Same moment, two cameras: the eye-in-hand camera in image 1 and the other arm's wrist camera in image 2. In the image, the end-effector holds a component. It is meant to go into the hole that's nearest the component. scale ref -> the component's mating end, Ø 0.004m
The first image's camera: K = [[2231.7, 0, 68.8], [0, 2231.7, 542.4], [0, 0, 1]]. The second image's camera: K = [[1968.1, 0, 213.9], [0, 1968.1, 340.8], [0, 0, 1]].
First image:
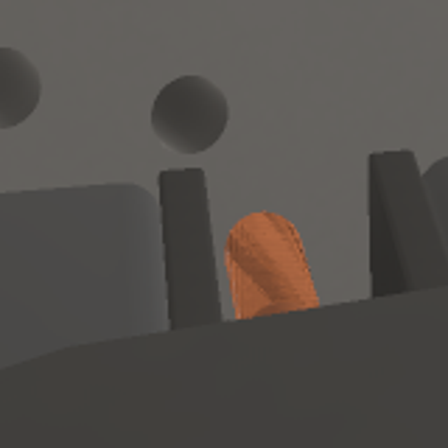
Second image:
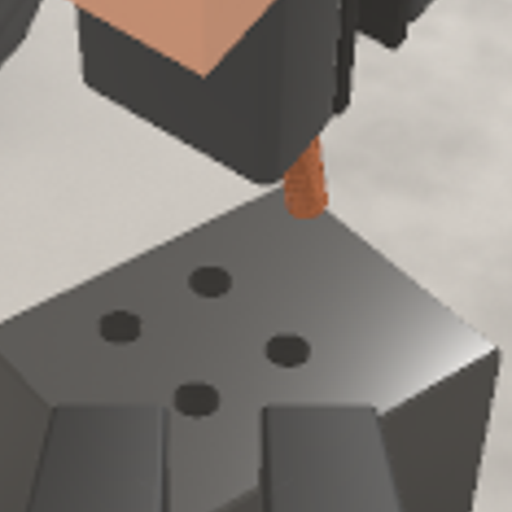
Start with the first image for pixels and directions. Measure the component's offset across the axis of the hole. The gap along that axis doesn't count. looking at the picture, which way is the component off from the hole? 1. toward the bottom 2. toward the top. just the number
1
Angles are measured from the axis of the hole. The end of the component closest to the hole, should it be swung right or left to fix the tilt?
It should be swung left.
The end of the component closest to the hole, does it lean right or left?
It leans right.
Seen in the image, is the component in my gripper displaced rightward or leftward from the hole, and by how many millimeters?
Leftward, 2 mm
